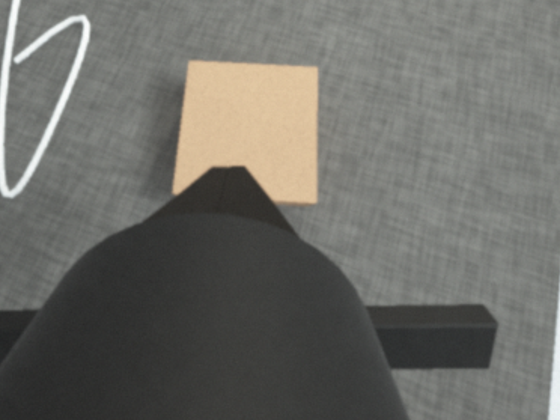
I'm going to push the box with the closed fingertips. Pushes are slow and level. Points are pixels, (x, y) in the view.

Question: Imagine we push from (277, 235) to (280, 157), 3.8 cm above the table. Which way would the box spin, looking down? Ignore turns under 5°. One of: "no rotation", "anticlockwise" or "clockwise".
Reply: anticlockwise
